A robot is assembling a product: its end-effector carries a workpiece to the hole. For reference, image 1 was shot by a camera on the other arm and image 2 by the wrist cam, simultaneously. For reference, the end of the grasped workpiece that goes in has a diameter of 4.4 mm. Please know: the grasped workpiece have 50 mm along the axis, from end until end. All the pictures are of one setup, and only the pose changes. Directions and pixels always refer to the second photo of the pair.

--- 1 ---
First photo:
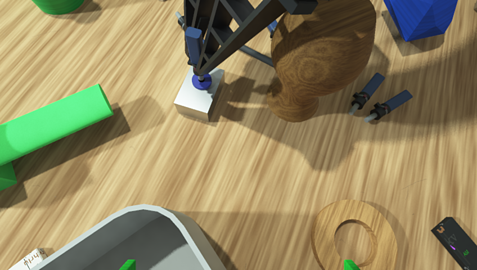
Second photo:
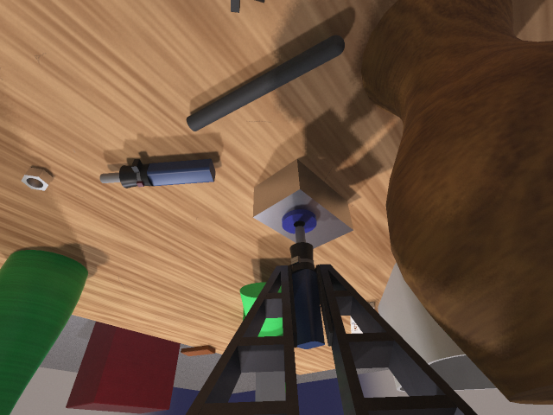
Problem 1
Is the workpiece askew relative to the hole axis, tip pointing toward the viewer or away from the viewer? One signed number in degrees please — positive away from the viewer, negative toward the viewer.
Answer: 0

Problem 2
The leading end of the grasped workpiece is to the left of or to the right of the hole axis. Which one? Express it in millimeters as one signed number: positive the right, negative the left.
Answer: 0.0

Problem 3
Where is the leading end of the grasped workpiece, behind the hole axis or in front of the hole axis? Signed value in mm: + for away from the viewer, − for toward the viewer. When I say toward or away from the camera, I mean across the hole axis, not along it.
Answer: 0.2
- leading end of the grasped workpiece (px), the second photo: (299, 228)
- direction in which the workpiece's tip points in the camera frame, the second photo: [-0.03, -0.77, 0.64]

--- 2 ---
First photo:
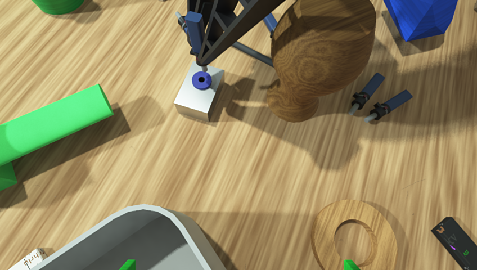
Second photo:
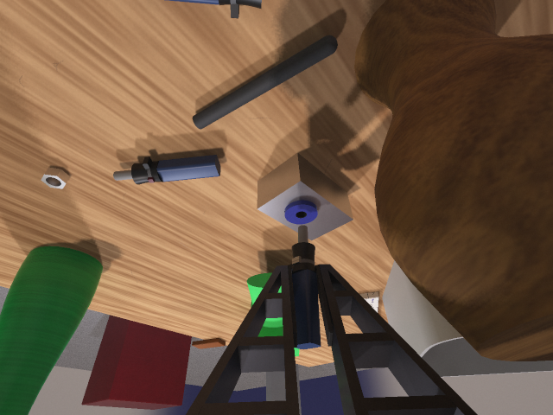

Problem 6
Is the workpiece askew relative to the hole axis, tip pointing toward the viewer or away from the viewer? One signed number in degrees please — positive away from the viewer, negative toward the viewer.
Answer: -1

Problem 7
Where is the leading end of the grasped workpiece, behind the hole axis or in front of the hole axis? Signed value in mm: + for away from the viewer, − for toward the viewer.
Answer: -4.0
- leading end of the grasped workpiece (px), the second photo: (302, 227)
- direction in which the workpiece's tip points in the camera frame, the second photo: [0.03, -0.79, 0.61]

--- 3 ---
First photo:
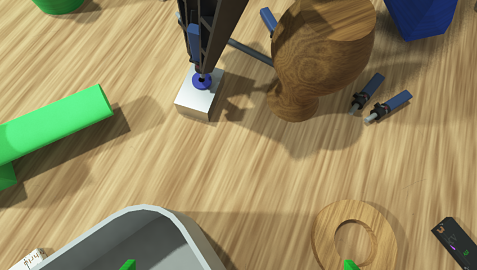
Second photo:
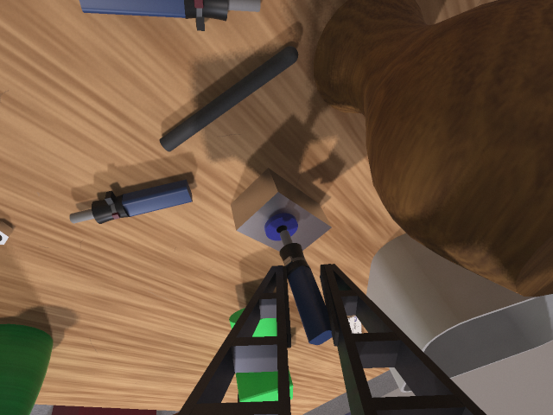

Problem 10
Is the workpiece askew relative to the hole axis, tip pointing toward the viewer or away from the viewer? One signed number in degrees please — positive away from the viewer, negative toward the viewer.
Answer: 0

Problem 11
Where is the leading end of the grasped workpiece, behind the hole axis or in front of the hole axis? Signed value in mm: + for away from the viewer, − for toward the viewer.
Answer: -1.4
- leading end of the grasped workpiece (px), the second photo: (284, 233)
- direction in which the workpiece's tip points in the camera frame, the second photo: [-0.25, -0.65, 0.72]

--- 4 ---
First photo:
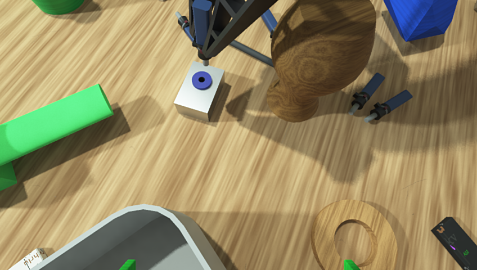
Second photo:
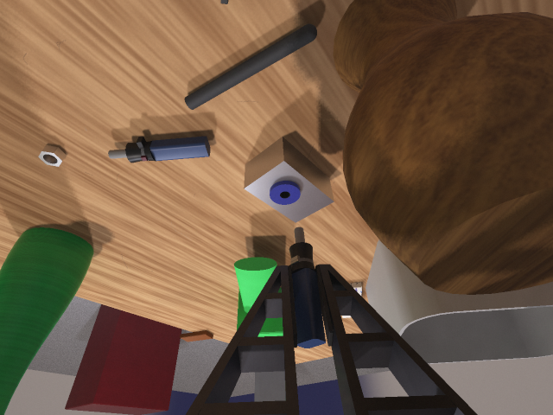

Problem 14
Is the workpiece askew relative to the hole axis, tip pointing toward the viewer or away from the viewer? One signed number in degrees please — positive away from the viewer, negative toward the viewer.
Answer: 2

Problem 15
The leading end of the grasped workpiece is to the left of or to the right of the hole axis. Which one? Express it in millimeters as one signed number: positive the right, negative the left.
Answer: 5.5

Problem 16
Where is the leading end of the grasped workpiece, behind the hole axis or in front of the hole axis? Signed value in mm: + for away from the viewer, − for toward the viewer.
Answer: -3.0
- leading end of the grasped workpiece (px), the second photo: (298, 229)
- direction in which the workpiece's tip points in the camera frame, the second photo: [-0.04, -0.73, 0.68]

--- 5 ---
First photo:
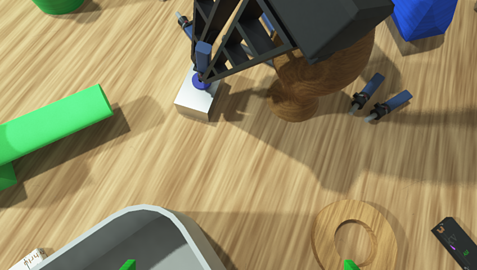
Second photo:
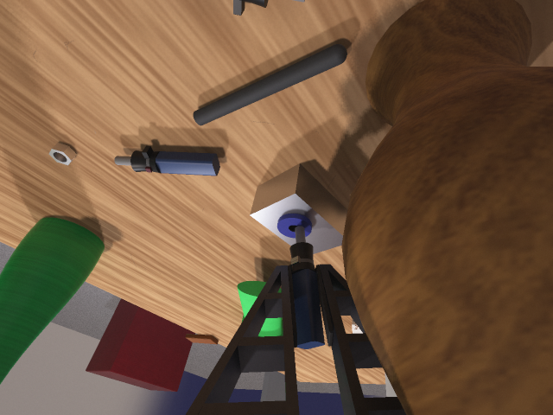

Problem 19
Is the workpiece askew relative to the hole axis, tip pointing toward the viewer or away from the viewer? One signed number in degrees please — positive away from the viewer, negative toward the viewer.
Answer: 0

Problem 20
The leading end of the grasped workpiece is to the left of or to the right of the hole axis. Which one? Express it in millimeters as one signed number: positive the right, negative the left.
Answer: 2.5

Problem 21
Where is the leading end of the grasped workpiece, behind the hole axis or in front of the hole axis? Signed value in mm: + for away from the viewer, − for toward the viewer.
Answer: -1.4
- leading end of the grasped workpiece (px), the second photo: (299, 228)
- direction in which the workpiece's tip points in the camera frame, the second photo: [-0.03, -0.77, 0.64]

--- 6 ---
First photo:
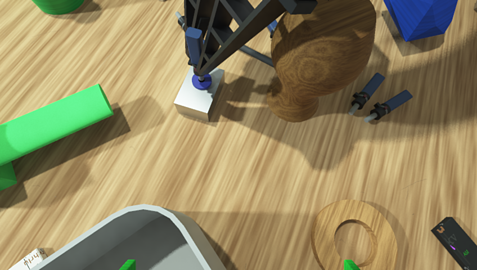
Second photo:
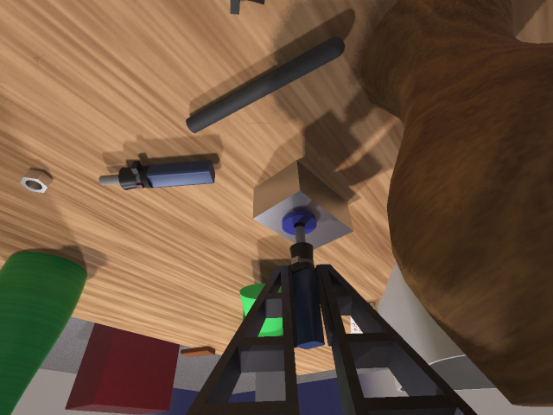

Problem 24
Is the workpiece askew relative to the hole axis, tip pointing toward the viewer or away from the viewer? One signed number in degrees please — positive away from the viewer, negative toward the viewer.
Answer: 0

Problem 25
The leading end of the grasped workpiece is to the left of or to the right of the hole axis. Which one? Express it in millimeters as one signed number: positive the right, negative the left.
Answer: 0.0

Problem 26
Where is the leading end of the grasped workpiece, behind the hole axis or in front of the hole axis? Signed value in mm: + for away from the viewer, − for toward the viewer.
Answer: 0.0
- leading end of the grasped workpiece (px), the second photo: (299, 228)
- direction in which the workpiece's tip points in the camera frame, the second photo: [-0.03, -0.77, 0.64]
